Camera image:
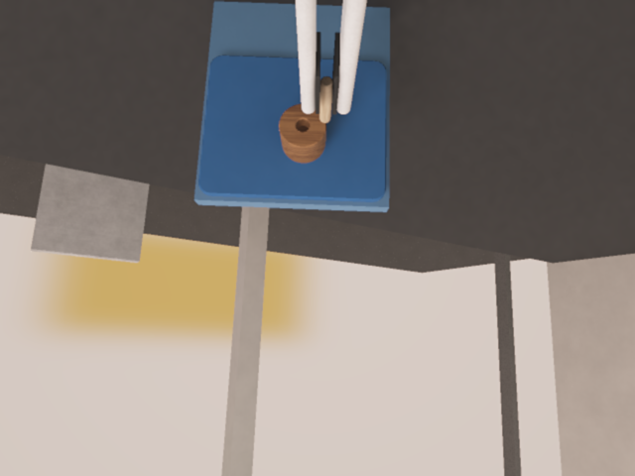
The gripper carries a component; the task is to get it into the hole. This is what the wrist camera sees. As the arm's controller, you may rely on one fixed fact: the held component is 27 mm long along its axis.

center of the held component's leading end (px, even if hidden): (325, 118)
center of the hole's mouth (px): (302, 124)
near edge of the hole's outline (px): (302, 131)
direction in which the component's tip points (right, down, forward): [0.00, 0.19, 0.98]
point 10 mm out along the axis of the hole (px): (301, 112)
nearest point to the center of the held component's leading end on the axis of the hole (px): (302, 117)
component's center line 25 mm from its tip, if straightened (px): (326, 82)

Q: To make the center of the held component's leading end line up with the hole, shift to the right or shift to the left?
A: left

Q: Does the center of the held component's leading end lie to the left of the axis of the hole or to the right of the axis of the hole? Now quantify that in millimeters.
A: right, 8.8 mm
